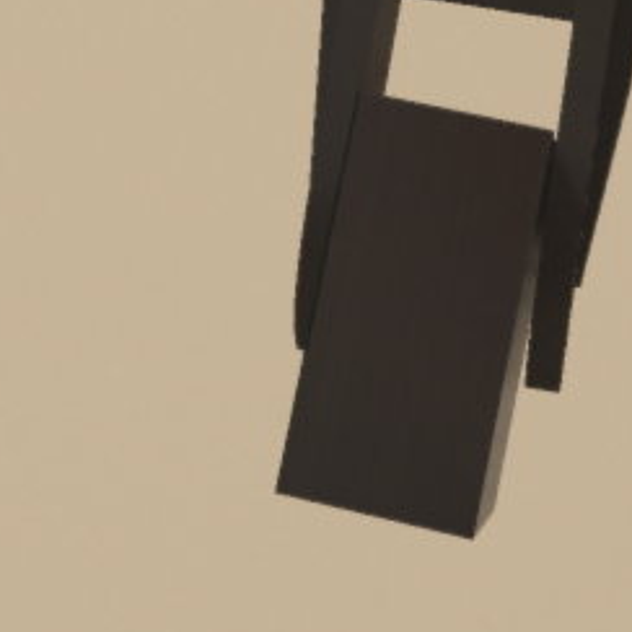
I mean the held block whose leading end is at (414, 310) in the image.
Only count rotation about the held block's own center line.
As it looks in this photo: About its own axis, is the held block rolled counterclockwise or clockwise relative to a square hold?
Clockwise

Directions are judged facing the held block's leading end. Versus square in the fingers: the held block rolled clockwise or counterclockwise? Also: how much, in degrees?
3.3° clockwise

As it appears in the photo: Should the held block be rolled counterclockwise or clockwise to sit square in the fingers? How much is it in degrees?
3.3° counterclockwise

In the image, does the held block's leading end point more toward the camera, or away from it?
Toward
